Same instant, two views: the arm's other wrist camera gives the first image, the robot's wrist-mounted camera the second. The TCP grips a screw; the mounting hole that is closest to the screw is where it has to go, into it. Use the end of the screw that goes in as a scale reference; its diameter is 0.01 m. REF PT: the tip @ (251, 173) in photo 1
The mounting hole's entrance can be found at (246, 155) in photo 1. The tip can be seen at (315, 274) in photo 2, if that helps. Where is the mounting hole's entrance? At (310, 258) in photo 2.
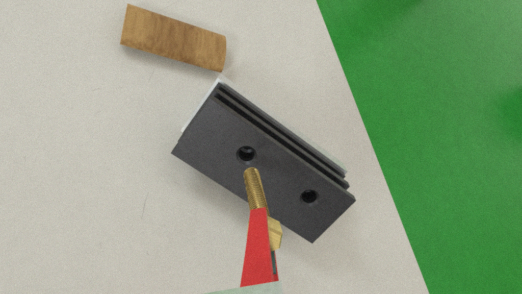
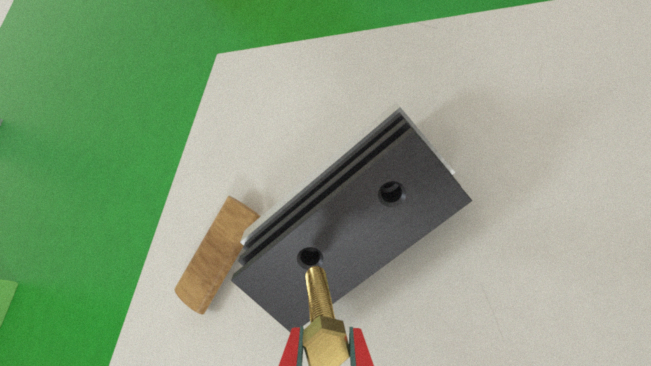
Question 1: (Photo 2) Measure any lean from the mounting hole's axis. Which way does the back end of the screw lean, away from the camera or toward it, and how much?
Toward the camera, 8 degrees.
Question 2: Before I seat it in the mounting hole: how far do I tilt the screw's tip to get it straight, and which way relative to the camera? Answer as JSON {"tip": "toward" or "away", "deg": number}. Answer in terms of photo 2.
{"tip": "toward", "deg": 8}
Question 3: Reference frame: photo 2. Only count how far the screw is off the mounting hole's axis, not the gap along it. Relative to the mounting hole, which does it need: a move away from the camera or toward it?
away
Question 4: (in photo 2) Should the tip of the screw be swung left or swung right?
It should be swung right.
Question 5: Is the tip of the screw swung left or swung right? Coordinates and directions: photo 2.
It's swung left.
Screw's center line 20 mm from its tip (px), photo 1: (255, 192)
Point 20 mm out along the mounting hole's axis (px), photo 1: (244, 169)
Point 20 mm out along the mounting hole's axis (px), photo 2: (308, 280)
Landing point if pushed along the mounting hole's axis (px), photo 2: (316, 253)
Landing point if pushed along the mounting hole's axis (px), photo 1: (252, 159)
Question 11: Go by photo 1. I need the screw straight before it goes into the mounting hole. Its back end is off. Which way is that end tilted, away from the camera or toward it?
Away from the camera.
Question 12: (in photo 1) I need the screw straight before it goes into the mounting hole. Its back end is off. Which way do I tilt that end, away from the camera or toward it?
Toward the camera.
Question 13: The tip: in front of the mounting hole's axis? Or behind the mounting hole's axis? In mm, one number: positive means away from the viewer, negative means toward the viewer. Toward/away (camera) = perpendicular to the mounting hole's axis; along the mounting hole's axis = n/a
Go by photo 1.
2.5
